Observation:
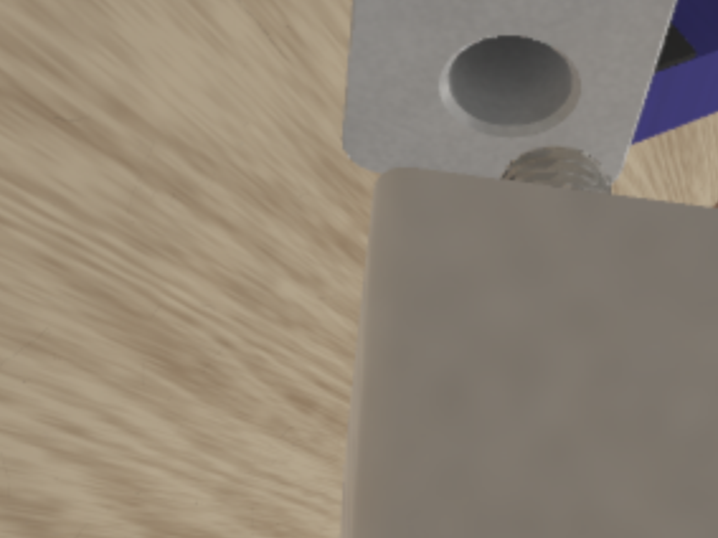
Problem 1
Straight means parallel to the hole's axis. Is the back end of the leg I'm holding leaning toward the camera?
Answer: Yes.

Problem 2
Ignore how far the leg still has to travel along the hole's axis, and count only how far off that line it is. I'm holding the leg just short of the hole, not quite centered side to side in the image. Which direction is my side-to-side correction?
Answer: Leftward.

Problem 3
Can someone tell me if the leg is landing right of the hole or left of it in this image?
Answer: It's landing right of it.

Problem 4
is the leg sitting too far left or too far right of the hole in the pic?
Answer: too far right

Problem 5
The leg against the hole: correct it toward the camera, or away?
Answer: toward the camera
